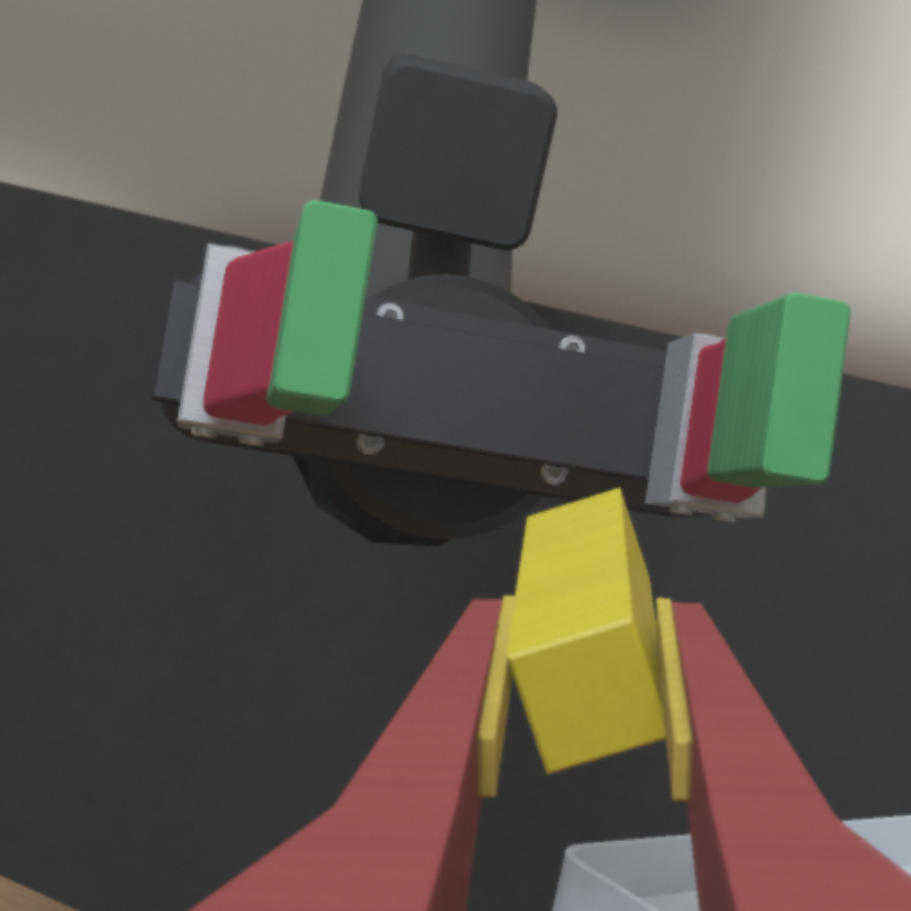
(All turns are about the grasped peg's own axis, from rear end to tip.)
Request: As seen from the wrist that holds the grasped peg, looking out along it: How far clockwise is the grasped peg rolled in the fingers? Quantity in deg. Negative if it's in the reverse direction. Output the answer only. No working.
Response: -19
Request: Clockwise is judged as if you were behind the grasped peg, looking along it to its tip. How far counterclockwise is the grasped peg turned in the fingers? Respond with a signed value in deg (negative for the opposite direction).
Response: 19
